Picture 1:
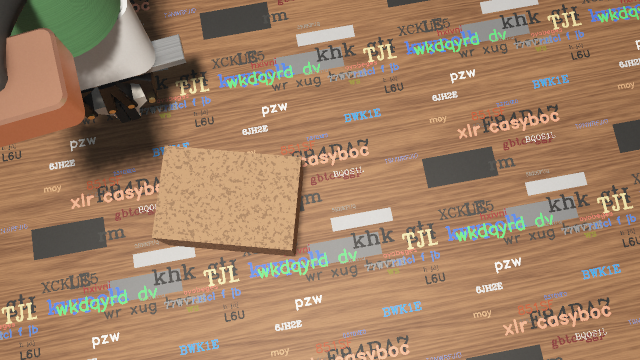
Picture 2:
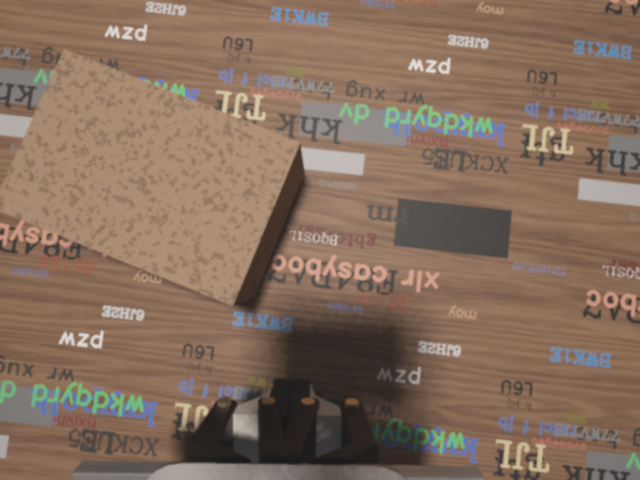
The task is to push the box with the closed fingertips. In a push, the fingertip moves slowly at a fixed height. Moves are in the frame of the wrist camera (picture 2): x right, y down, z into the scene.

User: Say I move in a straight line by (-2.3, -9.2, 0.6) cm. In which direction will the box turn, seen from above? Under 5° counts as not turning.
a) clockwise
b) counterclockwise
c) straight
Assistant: b
